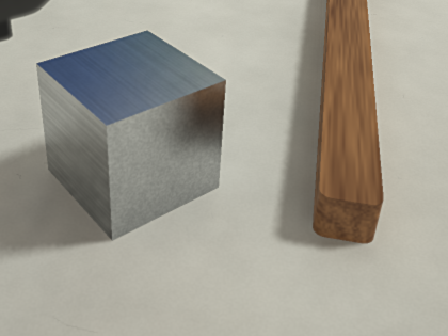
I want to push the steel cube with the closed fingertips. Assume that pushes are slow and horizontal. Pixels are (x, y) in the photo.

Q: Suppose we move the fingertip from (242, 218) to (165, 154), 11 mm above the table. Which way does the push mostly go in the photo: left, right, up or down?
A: left

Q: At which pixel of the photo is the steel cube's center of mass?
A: (131, 127)

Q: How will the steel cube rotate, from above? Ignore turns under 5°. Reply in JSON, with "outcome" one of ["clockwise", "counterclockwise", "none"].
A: {"outcome": "counterclockwise"}
